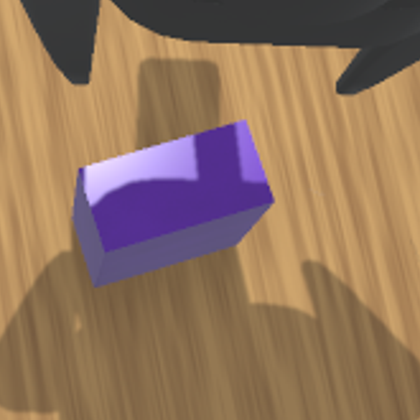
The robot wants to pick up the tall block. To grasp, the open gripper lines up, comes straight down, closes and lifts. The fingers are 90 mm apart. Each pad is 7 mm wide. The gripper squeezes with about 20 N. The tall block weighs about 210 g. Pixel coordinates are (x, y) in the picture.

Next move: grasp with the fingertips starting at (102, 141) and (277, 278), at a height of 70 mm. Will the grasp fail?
No
